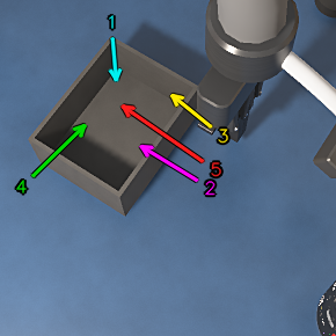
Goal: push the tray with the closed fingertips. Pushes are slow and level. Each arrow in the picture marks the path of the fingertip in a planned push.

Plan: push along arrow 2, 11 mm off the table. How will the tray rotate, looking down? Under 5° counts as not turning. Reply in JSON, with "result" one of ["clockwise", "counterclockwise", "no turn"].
{"result": "no turn"}
